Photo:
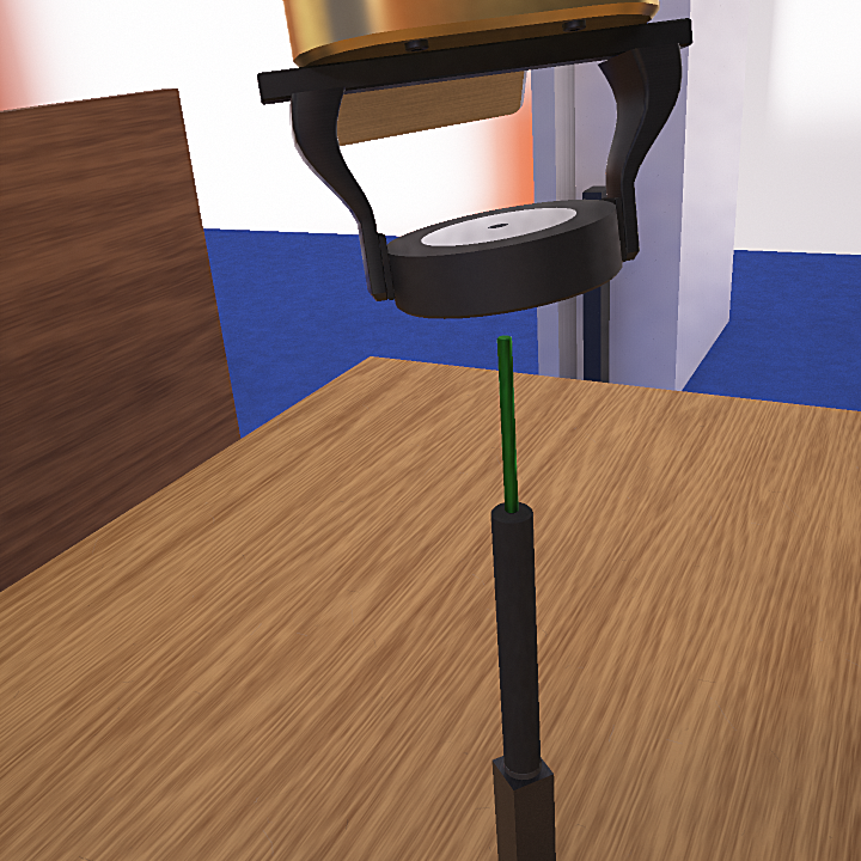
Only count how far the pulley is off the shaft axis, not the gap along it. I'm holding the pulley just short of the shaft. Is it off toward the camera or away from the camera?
It's off toward the camera.
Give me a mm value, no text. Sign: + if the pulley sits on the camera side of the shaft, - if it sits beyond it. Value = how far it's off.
3
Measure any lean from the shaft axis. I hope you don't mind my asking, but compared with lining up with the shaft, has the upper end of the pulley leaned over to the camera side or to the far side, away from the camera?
Far side
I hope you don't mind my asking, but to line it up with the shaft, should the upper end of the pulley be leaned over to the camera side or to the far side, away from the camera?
Camera side
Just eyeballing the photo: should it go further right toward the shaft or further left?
It should go further left.
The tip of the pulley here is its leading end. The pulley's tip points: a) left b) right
b
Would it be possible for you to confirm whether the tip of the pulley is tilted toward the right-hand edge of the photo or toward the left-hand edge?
It is tilted toward the right-hand edge.
